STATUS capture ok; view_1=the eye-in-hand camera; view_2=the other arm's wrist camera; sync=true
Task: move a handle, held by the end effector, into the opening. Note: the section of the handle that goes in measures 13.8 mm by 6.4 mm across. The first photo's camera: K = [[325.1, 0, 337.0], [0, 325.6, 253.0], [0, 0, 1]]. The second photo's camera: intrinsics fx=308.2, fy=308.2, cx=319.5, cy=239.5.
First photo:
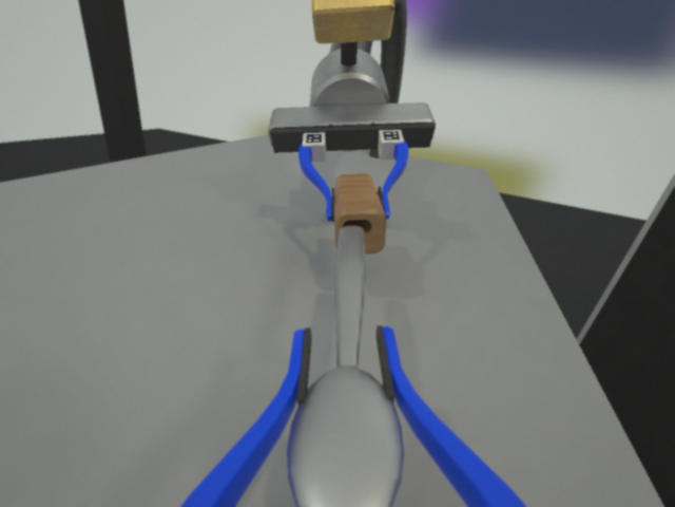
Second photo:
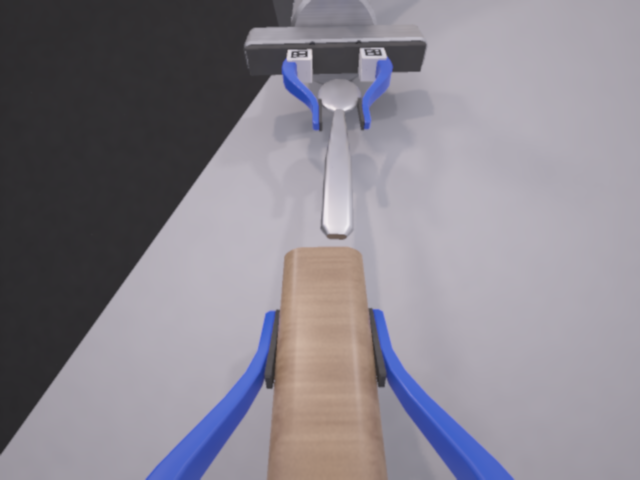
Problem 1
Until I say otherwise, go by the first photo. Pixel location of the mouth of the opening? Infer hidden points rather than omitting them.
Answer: (357, 227)
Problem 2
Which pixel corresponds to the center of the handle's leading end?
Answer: (351, 229)
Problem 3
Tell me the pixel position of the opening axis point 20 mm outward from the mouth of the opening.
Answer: (359, 243)
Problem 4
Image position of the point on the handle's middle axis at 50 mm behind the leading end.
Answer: (349, 280)
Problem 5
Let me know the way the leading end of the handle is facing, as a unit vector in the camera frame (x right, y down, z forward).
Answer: [0.05, -0.50, 0.87]
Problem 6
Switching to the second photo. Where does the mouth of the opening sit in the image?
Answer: (328, 259)
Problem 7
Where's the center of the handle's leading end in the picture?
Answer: (336, 236)
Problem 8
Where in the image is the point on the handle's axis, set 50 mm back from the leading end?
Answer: (338, 159)
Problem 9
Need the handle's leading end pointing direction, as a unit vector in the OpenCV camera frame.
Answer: [-0.05, 0.78, -0.62]
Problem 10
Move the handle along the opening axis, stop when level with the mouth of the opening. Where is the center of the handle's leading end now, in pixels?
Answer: (337, 254)
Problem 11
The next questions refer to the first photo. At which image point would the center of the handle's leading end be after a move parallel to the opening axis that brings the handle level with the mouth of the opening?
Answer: (350, 222)
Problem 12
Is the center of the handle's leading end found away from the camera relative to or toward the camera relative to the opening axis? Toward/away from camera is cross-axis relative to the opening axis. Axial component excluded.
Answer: toward
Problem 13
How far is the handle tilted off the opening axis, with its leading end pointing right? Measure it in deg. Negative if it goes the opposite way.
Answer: 3
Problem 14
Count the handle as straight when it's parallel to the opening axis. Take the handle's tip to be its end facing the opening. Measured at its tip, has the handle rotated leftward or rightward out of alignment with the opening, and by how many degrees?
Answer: Rightward, 3°
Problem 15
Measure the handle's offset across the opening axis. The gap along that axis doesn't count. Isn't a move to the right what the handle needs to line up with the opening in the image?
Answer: Yes
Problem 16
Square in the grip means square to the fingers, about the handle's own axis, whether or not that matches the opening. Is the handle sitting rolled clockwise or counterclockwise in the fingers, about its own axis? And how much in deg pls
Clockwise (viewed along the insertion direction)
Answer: counterclockwise, 1°
